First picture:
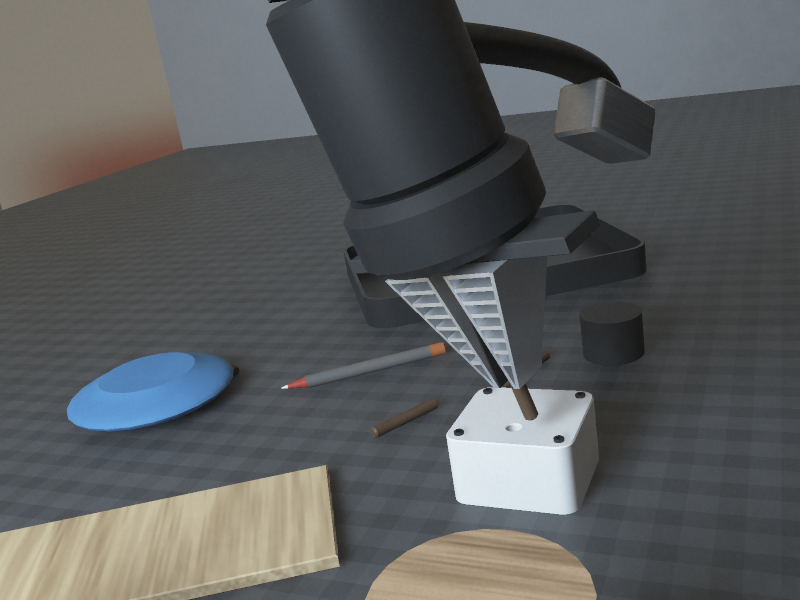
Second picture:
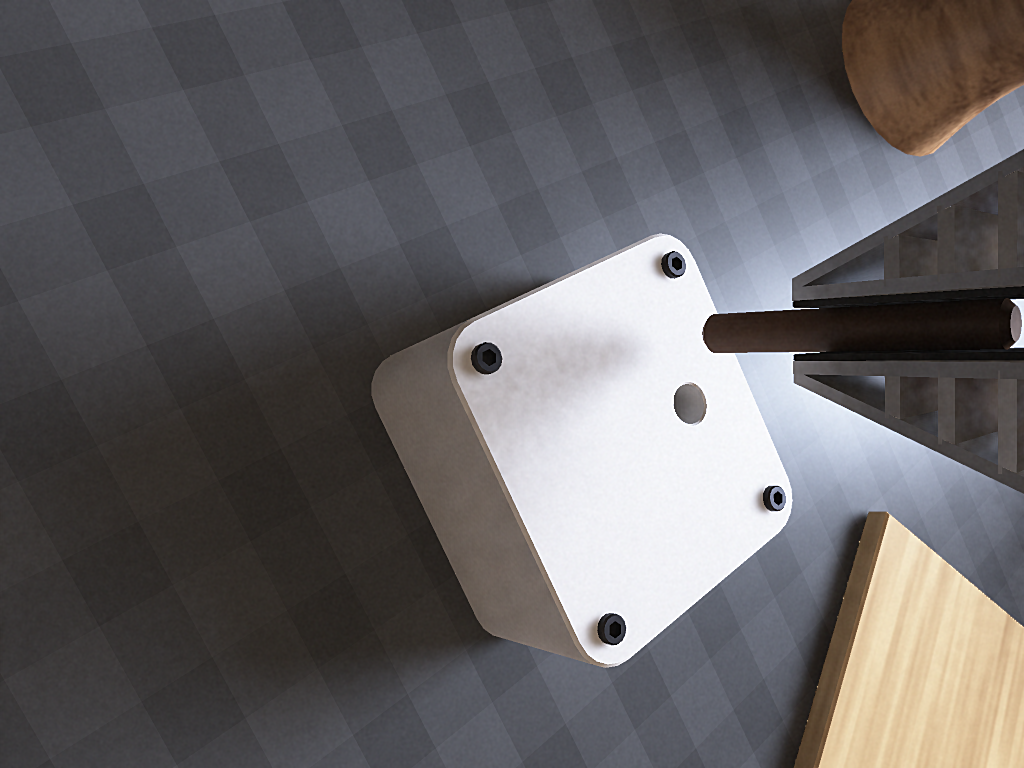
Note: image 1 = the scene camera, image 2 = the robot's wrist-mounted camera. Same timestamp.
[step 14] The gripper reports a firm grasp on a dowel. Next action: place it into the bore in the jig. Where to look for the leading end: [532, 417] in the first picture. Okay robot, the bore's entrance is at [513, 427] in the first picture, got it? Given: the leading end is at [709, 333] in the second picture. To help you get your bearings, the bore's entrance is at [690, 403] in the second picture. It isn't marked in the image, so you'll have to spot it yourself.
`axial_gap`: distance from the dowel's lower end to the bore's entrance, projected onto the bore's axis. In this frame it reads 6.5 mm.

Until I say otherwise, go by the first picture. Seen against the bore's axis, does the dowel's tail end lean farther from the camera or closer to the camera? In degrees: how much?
3° closer
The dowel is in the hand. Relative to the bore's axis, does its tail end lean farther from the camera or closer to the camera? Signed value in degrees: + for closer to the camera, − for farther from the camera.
3
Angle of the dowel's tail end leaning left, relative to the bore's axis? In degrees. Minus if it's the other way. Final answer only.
15
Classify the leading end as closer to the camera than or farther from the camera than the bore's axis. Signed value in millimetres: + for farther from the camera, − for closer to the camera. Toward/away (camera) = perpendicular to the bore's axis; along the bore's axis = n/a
-6
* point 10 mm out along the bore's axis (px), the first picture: [510, 404]
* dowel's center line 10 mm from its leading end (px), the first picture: [522, 396]
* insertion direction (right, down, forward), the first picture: [0.15, 0.94, 0.32]
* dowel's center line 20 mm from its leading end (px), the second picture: [846, 329]
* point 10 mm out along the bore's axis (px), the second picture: [739, 395]
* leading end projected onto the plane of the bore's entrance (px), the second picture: [679, 341]
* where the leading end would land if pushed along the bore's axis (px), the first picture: [534, 432]
